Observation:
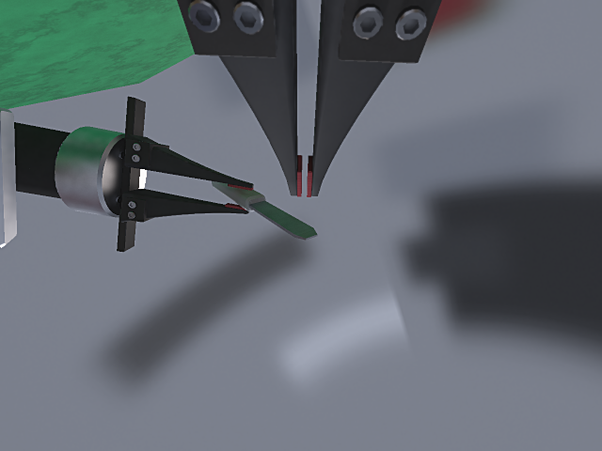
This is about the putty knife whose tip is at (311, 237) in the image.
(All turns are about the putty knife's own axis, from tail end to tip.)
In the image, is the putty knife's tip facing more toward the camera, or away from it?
Toward
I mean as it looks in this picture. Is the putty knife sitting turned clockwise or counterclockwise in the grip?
Counterclockwise
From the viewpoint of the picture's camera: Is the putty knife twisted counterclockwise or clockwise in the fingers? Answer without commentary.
Counterclockwise
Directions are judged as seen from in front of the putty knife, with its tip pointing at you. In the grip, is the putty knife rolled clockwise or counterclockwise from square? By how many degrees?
Counterclockwise, 18.2°
